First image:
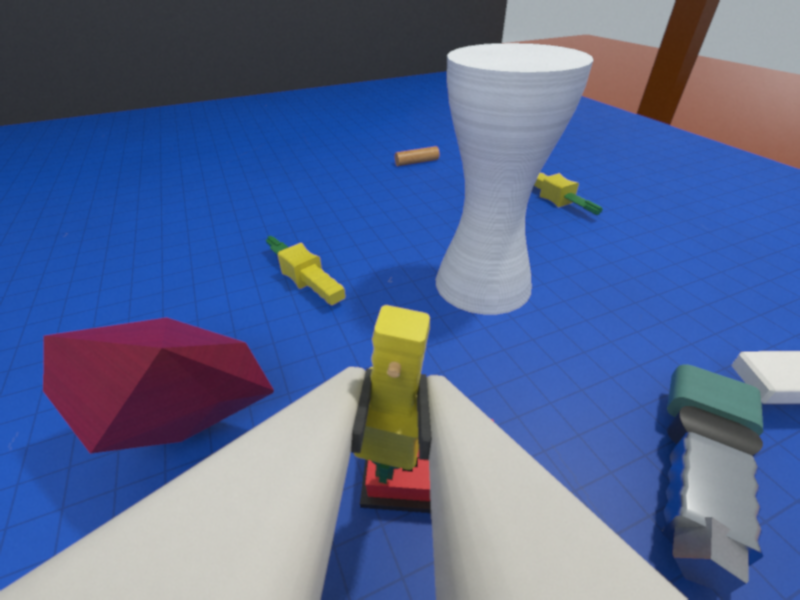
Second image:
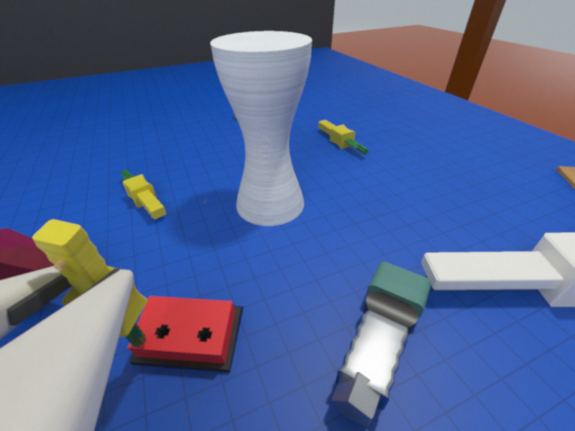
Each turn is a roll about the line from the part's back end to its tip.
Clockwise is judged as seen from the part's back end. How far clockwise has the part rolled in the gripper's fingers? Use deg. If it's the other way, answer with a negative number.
+8
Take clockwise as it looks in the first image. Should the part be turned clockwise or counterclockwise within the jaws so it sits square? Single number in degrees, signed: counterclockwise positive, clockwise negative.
+8
